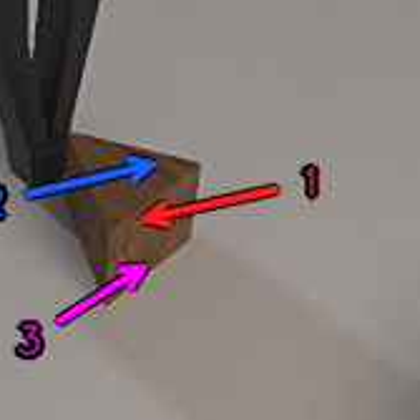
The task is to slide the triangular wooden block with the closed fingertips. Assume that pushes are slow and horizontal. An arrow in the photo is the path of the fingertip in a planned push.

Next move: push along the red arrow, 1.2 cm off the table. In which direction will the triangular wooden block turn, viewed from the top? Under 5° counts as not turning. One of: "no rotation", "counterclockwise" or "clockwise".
clockwise
